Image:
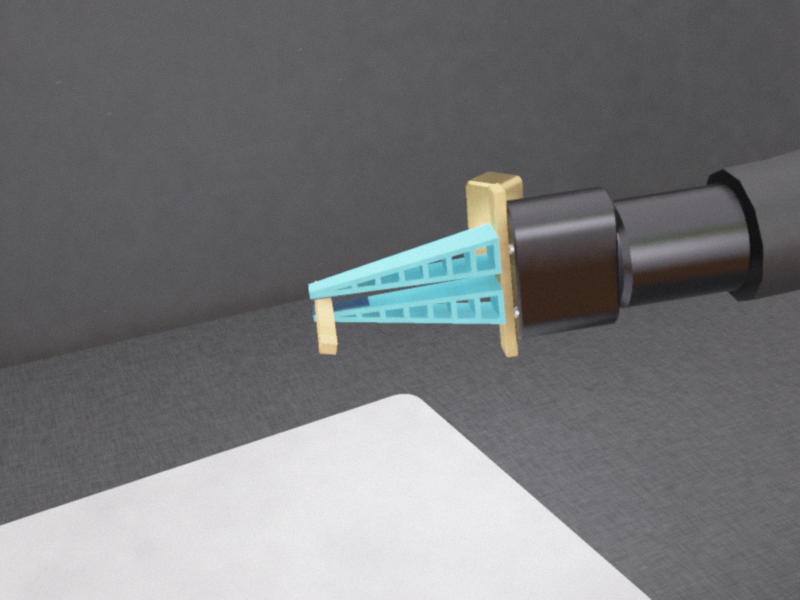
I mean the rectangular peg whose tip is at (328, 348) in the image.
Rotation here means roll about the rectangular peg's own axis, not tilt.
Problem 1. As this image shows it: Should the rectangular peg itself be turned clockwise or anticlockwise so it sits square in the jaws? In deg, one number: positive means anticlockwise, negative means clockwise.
15

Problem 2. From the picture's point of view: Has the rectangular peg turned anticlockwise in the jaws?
No

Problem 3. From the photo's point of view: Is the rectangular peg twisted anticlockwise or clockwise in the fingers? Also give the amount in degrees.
Clockwise, 15°

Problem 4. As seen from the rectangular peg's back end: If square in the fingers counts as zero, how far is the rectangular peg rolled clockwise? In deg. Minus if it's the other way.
-15
